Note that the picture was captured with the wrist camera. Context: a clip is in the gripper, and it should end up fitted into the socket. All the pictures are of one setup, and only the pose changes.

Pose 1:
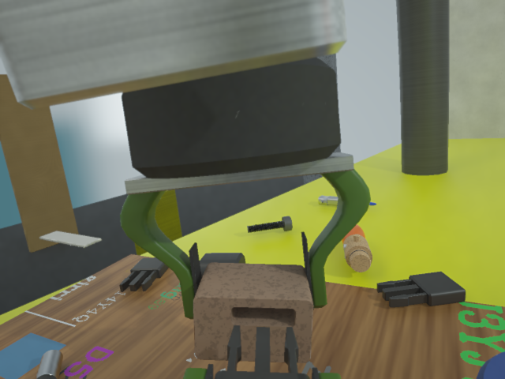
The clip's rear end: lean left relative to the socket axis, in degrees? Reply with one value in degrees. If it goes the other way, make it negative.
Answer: 0
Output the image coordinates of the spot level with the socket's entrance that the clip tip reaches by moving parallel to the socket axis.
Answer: (263, 317)

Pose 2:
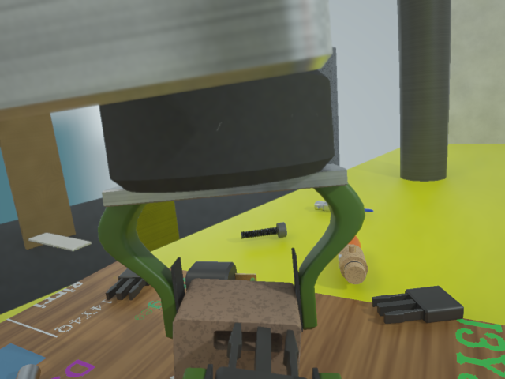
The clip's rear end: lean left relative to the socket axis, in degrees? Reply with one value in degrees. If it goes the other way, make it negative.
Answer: 0
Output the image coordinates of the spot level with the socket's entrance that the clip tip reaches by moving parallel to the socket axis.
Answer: (263, 333)

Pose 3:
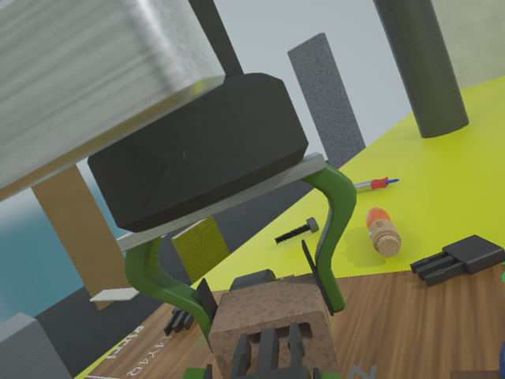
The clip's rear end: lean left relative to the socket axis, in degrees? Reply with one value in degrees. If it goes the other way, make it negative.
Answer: 2
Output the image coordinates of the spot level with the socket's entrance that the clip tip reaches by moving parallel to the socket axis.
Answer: (271, 322)

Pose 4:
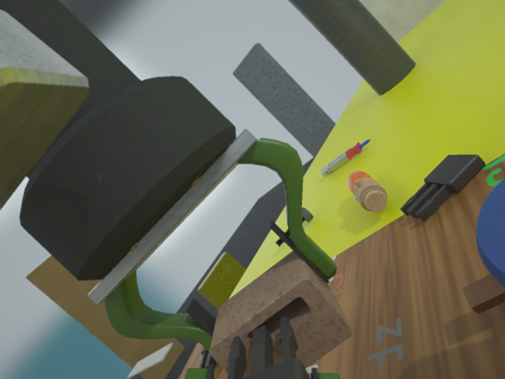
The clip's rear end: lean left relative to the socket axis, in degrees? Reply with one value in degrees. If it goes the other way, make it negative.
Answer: 2
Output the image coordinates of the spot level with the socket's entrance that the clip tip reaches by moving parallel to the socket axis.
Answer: (263, 332)

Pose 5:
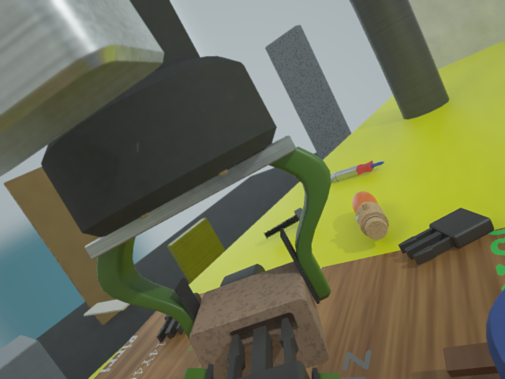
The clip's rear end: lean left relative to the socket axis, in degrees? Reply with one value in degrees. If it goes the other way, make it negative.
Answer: 0
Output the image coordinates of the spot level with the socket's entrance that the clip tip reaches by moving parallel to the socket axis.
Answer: (262, 330)
